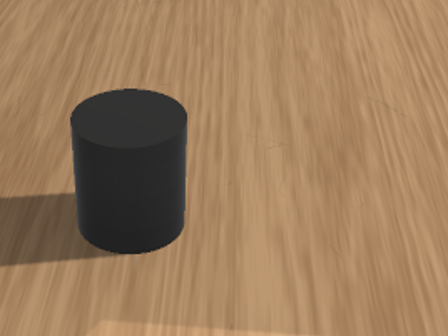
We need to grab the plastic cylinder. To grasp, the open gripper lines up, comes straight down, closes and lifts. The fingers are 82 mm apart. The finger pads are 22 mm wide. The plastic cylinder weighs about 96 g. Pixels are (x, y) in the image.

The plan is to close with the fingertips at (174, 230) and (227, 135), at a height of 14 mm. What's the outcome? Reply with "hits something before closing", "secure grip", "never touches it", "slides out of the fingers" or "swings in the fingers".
hits something before closing
